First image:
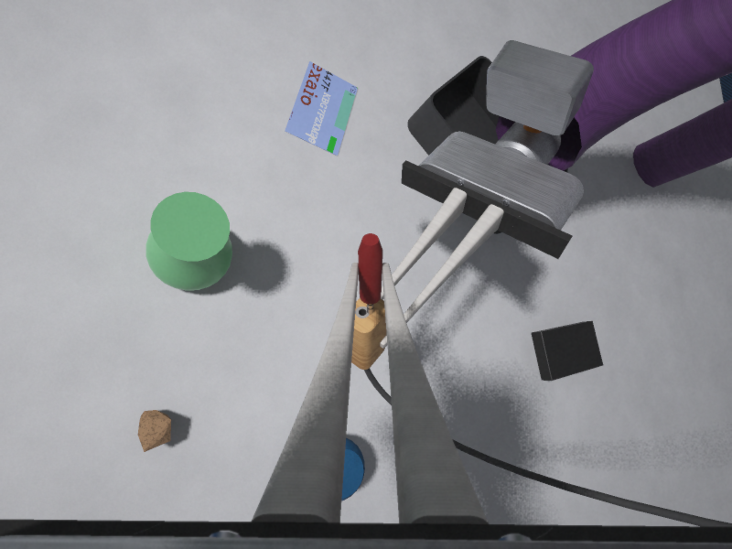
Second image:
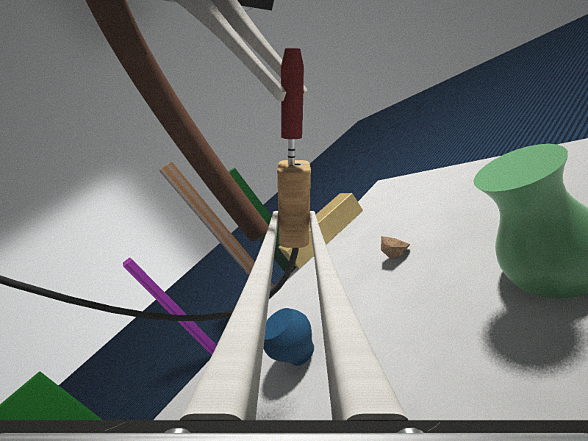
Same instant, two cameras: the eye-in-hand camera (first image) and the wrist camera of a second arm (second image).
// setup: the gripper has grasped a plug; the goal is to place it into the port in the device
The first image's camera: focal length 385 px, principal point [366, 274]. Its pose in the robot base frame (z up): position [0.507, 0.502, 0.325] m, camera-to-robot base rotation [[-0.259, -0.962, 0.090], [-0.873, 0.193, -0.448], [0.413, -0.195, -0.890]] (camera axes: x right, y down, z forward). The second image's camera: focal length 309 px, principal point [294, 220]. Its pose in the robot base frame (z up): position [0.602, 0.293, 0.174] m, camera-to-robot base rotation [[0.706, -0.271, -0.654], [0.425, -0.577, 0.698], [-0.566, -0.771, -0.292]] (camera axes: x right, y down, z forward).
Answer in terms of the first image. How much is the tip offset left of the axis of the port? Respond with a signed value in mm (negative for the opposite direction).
-3.8

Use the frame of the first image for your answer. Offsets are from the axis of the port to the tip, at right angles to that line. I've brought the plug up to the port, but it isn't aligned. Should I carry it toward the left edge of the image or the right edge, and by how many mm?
The left edge, 3.8 mm

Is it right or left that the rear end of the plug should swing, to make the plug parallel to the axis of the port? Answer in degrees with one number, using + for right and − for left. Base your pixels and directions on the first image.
1
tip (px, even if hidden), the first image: [370, 311]
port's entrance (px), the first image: [362, 312]
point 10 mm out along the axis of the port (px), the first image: [362, 300]
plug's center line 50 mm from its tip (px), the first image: [370, 242]
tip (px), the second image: [291, 165]
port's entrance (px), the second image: [296, 164]
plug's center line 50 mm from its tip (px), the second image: [292, 53]
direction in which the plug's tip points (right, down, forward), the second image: [-0.01, 0.91, 0.42]
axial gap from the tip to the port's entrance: 0.2 mm
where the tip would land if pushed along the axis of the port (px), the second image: [291, 165]
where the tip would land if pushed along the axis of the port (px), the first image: [370, 311]

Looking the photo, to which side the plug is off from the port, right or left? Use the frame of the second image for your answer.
Left

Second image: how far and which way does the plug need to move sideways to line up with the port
2.8 mm right
